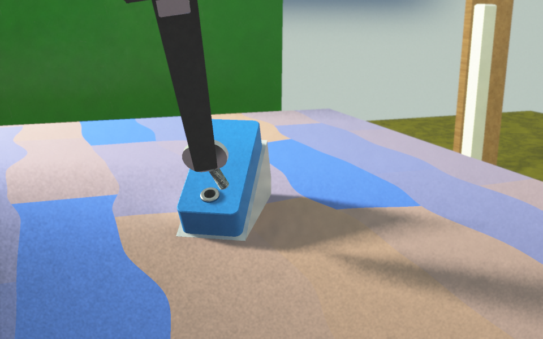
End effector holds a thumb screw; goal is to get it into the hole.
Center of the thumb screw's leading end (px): (224, 186)
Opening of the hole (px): (209, 193)
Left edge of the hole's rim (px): (203, 194)
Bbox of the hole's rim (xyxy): [203, 189, 215, 198]
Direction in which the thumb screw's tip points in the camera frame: [0.41, 0.73, 0.55]
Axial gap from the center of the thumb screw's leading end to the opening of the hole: 0.0080 m
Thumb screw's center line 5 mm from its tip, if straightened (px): (223, 178)
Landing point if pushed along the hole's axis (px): (226, 198)

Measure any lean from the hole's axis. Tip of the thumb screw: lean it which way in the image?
Left

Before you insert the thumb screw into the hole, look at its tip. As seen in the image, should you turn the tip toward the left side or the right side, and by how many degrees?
The left side, 18 degrees

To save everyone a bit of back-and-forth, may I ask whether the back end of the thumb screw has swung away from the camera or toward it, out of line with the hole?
Away

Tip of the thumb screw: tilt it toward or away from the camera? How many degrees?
Away, 11°

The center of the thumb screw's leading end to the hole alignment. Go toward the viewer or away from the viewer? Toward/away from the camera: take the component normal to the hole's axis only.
Away

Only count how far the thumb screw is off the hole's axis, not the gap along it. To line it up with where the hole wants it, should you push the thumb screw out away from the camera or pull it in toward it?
Push out
